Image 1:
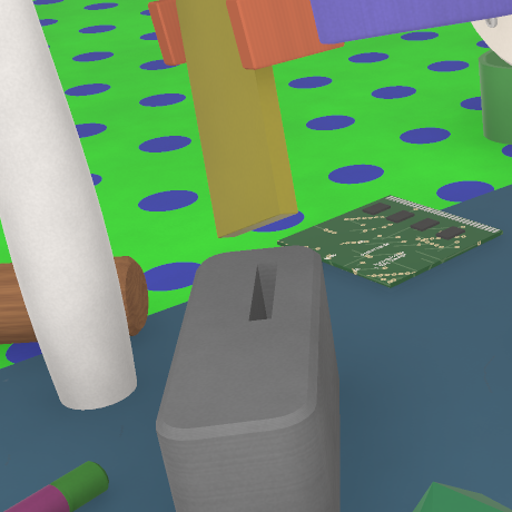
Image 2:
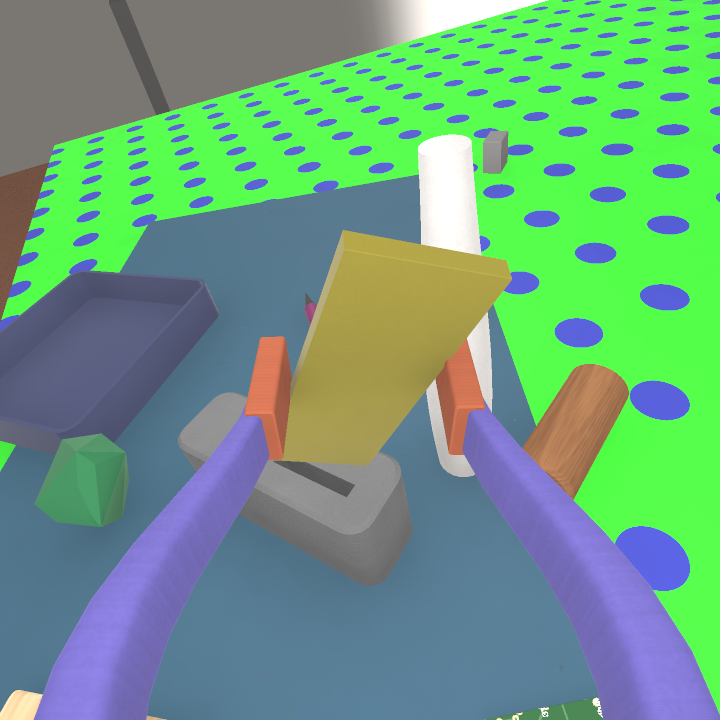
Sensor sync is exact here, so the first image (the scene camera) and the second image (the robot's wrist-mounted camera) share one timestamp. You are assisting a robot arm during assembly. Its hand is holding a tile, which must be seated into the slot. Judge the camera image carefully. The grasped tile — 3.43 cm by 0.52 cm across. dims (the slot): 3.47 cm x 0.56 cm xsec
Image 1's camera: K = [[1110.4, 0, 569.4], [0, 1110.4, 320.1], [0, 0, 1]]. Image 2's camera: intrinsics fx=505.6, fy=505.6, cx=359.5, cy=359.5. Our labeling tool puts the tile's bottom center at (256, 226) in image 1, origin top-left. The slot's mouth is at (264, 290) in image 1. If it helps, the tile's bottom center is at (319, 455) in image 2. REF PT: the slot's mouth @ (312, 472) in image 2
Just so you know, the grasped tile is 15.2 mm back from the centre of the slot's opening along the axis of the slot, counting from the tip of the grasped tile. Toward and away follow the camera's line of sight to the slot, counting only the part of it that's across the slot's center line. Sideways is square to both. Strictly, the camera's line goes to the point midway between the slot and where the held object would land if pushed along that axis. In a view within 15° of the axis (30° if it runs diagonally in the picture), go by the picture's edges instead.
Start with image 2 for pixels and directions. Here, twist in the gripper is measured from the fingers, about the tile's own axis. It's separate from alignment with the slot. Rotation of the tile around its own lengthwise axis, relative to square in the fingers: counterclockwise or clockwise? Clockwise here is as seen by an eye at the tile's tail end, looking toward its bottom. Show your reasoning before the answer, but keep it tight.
Across its bottom, its midline runs from (268, 452) to (367, 458)
Square in the fingers, that would run from (269, 450) to (367, 460)
So it's rolled about 2° counterclockwise
Answer: Counterclockwise
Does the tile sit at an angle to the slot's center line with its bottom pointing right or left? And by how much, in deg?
Left, 20°
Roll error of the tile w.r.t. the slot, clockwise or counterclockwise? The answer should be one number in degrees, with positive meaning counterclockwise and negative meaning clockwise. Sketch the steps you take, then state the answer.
Across its bottom, its midline runs from (268, 452) to (367, 458)
Matched to the slot, that would run from (279, 425) to (359, 486)
So it's rolled about 37° counterclockwise
Answer: +37
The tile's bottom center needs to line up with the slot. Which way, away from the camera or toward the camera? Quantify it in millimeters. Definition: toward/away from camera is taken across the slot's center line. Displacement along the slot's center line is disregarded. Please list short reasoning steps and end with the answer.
Image 2: bottom at (319, 455), slot at (312, 472)
Image 1: bottom at (256, 226), slot at (264, 290)
Let g be the gap along the axis, d the offset away from image 2's camera, and s the offset to the right in image 2
s ≈ 4.4 mm
In image 2 it looks 4.3 mm out along the axis: 0.61 g + 0.79 d - 0.01 s = 4.3
In image 1 it looks 16.9 mm out along the axis: 0.91 g - 0.3 d + 0.29 s = 16.9
Solving: g = 15.1 mm, d = -6.2 mm
Answer: Away, 6.2 mm
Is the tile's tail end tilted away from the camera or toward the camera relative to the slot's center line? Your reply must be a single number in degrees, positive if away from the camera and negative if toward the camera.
-22
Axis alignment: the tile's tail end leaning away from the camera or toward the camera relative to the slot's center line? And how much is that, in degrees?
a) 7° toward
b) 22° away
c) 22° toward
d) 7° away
c
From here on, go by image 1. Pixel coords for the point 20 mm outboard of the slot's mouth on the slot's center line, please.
(251, 220)
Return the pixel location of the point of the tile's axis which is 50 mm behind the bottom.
(223, 40)
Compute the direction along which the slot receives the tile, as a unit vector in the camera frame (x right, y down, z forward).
[0.03, 0.88, 0.47]
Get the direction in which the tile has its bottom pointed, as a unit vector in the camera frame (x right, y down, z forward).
[0.18, 0.98, 0.00]
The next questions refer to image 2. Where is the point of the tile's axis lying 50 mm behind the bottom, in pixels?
(360, 381)
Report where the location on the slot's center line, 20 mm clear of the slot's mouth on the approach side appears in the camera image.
(298, 439)
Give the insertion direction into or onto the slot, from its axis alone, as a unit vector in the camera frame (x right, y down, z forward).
[0.17, 0.72, 0.67]
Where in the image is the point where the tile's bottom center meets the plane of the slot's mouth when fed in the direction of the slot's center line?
(328, 480)
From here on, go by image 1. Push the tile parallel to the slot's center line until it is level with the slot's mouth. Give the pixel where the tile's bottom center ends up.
(265, 278)
